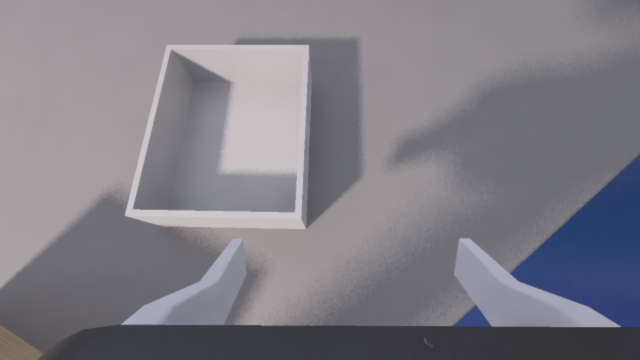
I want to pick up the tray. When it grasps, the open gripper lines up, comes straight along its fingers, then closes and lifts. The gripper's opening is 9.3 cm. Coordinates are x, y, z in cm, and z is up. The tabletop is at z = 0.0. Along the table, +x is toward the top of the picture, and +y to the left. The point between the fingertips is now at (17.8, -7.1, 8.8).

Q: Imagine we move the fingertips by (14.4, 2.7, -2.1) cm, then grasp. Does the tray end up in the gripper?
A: No.
